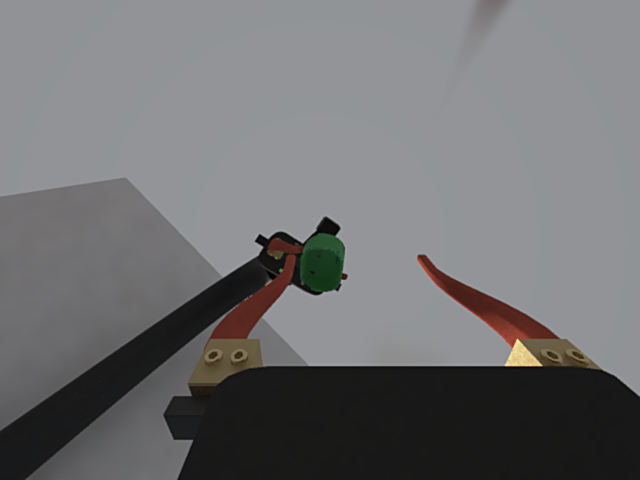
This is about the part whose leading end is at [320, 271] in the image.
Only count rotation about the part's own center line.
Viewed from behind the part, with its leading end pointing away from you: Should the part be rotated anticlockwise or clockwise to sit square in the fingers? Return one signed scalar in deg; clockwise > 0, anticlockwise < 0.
-30.2
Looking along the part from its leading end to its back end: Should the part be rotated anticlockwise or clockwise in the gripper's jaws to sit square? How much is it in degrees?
clockwise, 30.2°
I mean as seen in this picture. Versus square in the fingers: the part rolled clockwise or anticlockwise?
anticlockwise
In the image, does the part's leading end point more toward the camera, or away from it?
toward
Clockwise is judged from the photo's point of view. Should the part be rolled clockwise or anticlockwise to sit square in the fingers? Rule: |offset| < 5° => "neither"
clockwise
